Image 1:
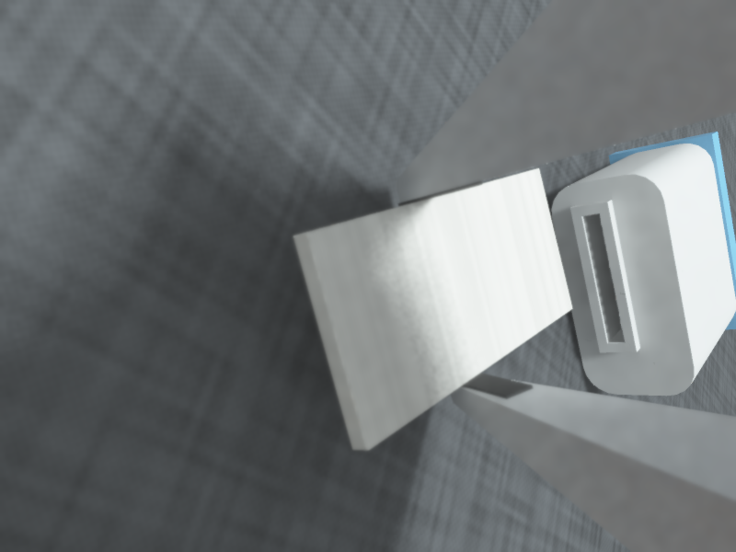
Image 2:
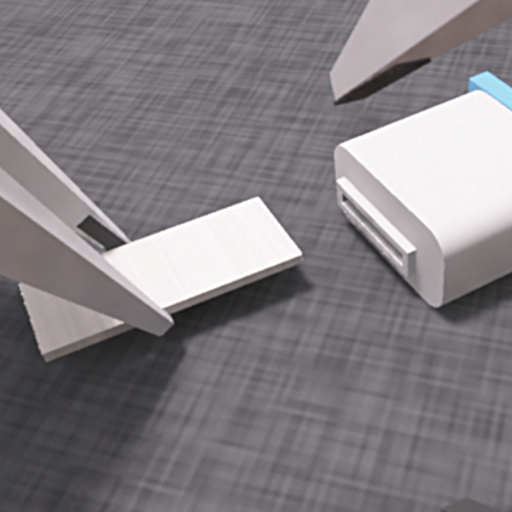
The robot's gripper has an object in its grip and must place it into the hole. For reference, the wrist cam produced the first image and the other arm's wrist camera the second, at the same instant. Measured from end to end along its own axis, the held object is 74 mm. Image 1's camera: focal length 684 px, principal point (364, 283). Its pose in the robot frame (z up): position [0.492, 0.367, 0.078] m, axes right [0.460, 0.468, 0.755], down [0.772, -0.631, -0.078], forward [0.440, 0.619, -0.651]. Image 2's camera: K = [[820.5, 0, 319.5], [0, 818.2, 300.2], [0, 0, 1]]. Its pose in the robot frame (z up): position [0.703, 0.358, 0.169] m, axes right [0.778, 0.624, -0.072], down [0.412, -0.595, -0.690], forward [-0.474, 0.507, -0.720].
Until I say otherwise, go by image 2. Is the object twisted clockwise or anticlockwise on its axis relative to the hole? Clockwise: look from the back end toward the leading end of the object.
Anticlockwise
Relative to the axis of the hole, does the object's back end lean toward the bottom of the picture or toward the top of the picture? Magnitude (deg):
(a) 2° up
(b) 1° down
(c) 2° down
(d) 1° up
a
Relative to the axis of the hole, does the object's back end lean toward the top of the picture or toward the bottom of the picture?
Up
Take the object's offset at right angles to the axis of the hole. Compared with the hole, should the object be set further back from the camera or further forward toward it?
Further forward
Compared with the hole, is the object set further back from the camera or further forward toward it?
Further back
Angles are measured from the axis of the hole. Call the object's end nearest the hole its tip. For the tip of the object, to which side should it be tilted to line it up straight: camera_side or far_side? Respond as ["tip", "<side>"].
["tip", "far_side"]
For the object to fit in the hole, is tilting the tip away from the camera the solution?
Yes
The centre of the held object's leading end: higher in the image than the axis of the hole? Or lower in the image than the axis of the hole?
Higher
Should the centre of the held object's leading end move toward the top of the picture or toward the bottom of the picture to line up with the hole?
Down
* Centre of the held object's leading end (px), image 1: (550, 240)
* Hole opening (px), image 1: (603, 280)
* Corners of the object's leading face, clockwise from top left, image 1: (527, 171), (539, 168), (572, 308), (560, 309)
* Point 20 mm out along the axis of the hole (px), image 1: (572, 306)
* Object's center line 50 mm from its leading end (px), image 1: (425, 298)
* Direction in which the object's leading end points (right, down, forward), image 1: [0.62, -0.24, 0.75]
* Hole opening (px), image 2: (370, 227)
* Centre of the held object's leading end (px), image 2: (280, 228)
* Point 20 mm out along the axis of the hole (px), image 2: (310, 253)
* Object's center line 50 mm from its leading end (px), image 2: (117, 288)
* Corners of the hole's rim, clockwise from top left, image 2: (341, 192), (402, 254), (402, 265), (341, 202)
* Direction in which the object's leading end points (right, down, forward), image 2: [0.89, -0.36, 0.26]
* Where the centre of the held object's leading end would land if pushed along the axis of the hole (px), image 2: (342, 201)
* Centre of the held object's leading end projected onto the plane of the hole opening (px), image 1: (585, 218)
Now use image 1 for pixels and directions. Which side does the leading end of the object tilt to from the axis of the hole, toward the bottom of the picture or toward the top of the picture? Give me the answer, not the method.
Down
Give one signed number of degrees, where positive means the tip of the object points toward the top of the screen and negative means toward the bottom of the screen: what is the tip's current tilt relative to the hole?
-3
